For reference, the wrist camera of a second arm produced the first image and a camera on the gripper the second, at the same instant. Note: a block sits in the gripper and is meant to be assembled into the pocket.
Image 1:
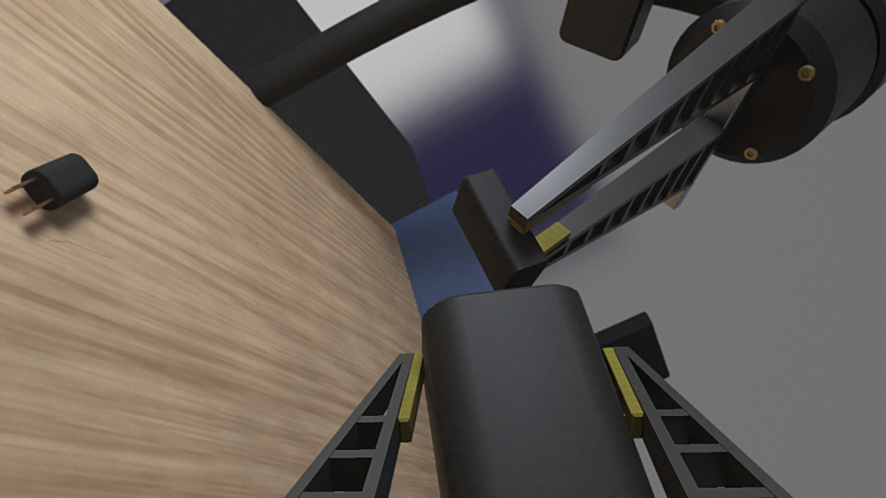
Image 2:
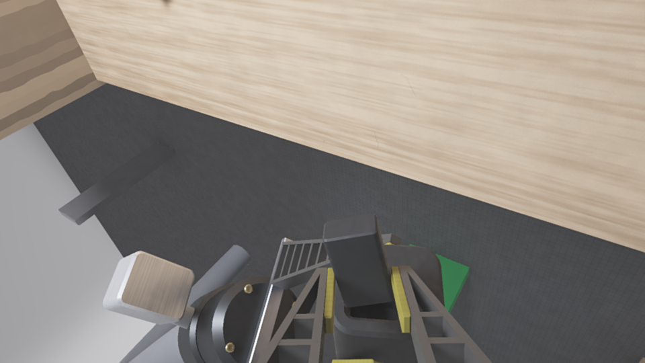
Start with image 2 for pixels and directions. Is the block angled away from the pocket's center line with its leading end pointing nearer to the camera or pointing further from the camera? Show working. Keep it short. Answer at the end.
Leading end at [369, 294]
20 mm back along its center line: [355, 247]
If it were straight, that would be at [369, 262]
The difference has a component of 16.4 px further from the camera
At about 2.9 px/mm, that's 16.4 / 2.9 = 5.7 mm
Its tail end leans asin(5.7 / 20) = 17° that way, so its leading end points nearer to the camera
=> nearer
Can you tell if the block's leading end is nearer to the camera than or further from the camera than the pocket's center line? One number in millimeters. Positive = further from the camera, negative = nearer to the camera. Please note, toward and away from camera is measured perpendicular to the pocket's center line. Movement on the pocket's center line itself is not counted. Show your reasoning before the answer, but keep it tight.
Image 2: leading end at [369, 294], pocket at [374, 301]
Image 1: leading end at [523, 282], pocket at [523, 319]
Let g be the gap along the axis, d the offset away from image 2's camera, and s the offset to the right in image 2
s ≈ -1.8 mm
In image 2 it looks 2.1 mm out along the axis: 0.43 g + 0.9 d + 0.01 s = 2.1
In image 1 it looks 8.7 mm out along the axis: 0.87 g + 0.14 d - 0.47 s = 8.7
Solving: g = 9.4 mm, d = -2.1 mm
=> -2.1
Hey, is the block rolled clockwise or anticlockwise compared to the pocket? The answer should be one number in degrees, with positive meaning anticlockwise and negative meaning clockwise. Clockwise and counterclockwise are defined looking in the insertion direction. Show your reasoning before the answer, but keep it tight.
Across its leading end, its midline runs from [346, 297] to [392, 291]
Matched to the pocket, that would run from [346, 295] to [392, 292]
So it's rolled about 5° anticlockwise
=> +5
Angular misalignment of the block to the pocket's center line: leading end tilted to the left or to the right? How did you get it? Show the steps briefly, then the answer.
Leading end at [369, 294]
20 mm back along its center line: [355, 247]
If it were straight, that would be at [369, 262]
The difference has a component of 14.9 px to the left
At about 3.36 px/mm, that's 14.9 / 3.36 = 4.4 mm
Its tail end leans asin(4.4 / 20) = 13° that way, so its leading end points to the right
=> right
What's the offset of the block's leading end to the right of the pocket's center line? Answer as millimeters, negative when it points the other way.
-1.8
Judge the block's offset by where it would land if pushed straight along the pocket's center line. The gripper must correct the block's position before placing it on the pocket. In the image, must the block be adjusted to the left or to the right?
To the right
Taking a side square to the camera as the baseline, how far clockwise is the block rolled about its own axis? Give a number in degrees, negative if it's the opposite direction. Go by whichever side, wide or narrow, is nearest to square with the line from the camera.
+10
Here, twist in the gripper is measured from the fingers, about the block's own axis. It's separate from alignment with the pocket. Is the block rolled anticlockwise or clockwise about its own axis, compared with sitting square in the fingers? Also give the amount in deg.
clockwise, 2°
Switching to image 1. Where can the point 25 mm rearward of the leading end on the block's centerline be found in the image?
[478, 200]
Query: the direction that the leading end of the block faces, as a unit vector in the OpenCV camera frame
[0.42, 0.82, -0.38]
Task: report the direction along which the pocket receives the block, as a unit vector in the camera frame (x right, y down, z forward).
[0.16, 0.76, -0.63]
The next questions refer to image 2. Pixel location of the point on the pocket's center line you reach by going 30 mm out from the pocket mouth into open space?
[376, 255]
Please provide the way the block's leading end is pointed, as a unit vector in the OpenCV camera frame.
[0.26, 0.84, 0.47]
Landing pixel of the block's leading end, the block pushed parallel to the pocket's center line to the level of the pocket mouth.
[368, 306]
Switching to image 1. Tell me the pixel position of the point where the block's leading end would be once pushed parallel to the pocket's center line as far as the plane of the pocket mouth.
[533, 314]
